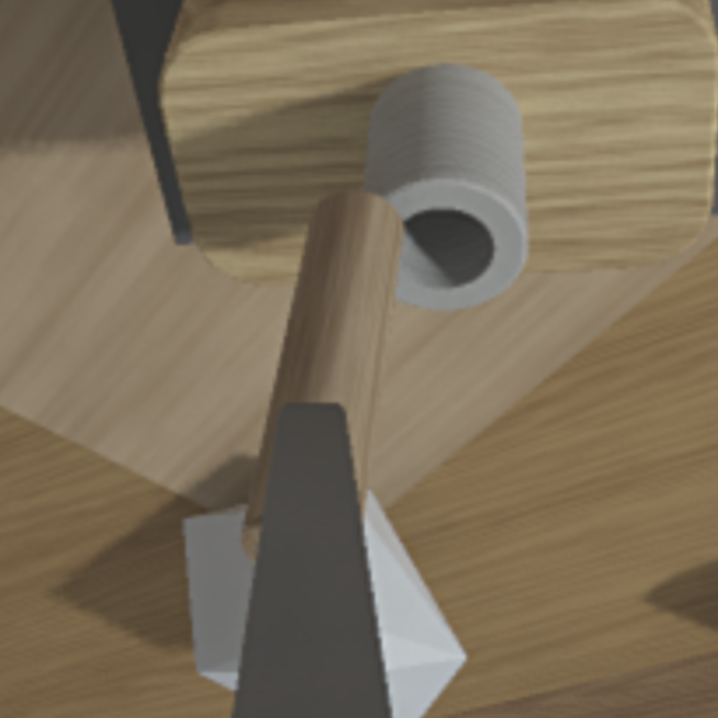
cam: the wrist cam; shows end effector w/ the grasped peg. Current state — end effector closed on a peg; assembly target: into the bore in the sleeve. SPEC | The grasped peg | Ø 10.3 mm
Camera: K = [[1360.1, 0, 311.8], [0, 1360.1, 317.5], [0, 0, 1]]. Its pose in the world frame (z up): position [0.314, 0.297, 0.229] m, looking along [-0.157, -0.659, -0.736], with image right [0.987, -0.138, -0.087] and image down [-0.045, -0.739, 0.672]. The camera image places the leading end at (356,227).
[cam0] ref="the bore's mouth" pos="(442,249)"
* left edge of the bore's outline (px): (390,246)
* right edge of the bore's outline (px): (494,252)
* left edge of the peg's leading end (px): (309,223)
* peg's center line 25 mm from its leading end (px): (326,394)
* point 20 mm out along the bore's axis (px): (438,375)
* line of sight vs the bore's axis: 39°
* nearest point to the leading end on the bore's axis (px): (441,261)
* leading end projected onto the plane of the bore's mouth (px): (357,216)

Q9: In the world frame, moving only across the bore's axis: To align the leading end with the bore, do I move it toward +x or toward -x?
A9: +x

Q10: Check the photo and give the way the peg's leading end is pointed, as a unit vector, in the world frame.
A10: [0.05, 0.02, -1.00]

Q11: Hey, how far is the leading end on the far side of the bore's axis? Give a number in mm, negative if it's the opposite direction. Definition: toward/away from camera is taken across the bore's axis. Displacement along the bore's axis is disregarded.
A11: -4

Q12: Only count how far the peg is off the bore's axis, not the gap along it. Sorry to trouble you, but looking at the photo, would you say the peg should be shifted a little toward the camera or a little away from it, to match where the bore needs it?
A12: away

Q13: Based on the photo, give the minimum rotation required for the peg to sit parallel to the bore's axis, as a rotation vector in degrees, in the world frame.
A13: [-1, 3, 0]

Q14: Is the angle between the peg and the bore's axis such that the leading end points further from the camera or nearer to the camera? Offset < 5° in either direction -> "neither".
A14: neither

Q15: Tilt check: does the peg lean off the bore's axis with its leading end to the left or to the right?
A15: right

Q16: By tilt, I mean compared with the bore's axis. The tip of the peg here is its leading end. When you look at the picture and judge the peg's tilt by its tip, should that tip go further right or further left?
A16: The tip should go further left.
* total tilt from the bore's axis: 3°
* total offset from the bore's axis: 10 mm
